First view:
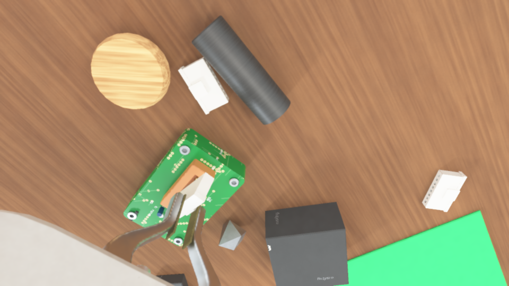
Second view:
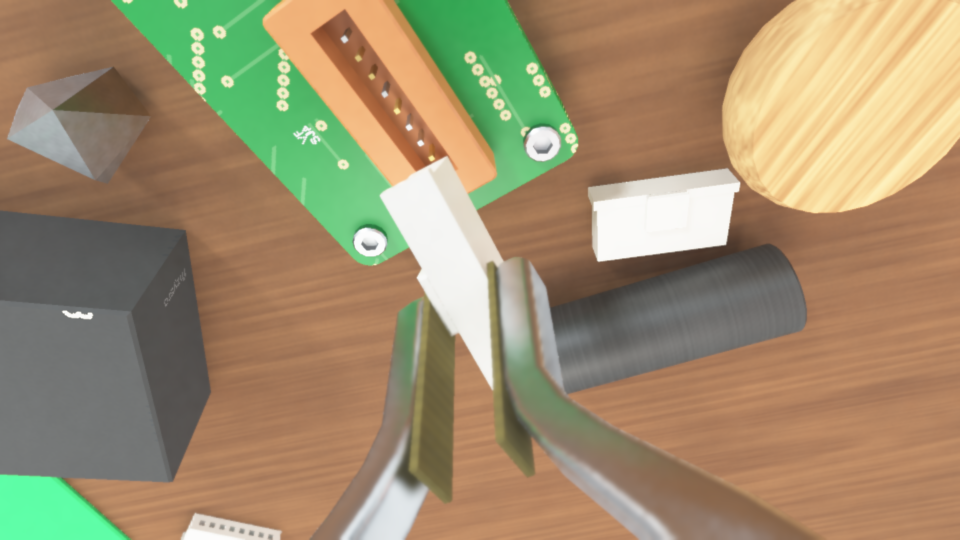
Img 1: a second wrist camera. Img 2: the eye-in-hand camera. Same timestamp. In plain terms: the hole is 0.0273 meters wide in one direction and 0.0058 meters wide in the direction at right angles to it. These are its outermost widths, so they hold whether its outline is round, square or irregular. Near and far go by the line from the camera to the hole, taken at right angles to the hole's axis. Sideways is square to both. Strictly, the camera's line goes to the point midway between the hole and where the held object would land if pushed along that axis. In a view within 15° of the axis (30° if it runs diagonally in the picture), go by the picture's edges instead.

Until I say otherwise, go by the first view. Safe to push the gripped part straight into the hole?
Not yet. Swing the gripped part's back end 8 deg to the right and 17 deg nearer to the camera, pivoting on its leading end. Turn it 3 deg anticlockwise, as seen from its back end. Shift the gripped part 4 mm to the left and 19 mm further from the camera. Then slide it straight in.
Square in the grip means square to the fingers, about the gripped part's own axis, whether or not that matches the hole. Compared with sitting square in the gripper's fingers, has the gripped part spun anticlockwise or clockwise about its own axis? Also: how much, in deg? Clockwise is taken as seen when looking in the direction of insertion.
1 deg anticlockwise
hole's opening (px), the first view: (186, 192)
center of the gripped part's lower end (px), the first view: (196, 185)
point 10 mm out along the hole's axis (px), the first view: (182, 203)
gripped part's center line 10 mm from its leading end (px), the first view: (188, 200)
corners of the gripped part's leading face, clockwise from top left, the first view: (179, 192), (205, 171), (214, 178), (187, 197)
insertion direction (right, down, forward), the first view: [0.02, -0.46, 0.89]
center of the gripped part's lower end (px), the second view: (476, 252)
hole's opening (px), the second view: (390, 106)
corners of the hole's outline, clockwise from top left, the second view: (310, 33), (344, 8), (458, 169), (427, 187)
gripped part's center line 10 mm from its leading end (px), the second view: (470, 278)
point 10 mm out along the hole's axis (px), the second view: (384, 135)
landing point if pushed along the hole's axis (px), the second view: (472, 197)
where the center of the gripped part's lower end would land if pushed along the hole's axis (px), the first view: (201, 169)
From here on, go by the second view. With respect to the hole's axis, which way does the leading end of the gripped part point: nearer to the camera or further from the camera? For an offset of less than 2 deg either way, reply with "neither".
further
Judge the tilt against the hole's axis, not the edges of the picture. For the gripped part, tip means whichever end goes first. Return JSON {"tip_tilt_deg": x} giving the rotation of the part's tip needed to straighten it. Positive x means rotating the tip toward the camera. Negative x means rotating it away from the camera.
{"tip_tilt_deg": 16}
